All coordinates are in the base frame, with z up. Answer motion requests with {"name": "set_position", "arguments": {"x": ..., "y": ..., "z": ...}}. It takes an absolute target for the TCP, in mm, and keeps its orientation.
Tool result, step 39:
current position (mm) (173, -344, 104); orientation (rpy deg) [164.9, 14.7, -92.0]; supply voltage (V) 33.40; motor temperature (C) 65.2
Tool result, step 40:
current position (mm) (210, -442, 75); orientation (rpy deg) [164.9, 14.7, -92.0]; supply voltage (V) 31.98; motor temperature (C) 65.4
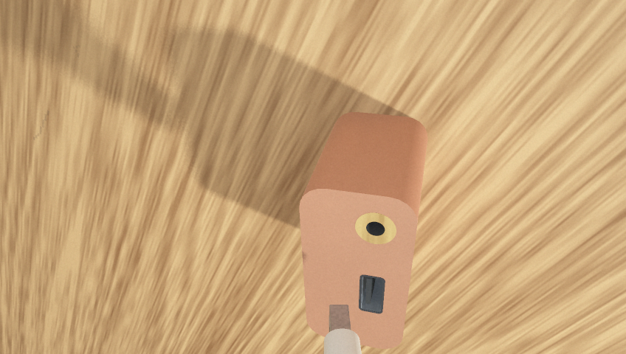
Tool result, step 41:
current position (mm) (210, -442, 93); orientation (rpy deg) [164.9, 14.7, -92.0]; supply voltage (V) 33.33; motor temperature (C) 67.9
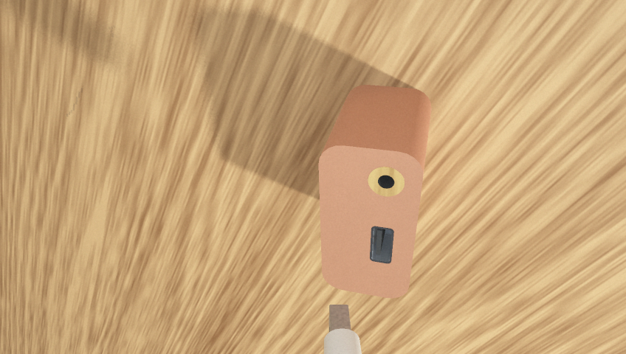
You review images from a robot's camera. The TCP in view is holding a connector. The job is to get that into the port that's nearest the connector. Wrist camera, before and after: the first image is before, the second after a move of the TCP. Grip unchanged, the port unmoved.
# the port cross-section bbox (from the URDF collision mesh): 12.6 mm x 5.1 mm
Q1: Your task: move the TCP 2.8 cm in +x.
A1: {"name": "set_position", "arguments": {"x": 238, "y": -442, "z": 93}}
